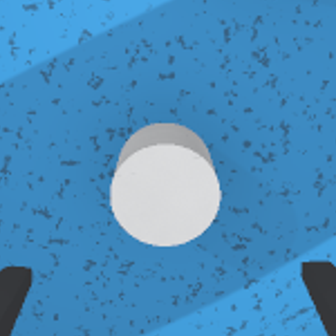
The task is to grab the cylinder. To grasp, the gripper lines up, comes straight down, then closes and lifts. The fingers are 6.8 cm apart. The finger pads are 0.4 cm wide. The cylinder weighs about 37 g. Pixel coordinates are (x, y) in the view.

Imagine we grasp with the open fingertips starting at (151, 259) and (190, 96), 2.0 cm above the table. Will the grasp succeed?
Yes.
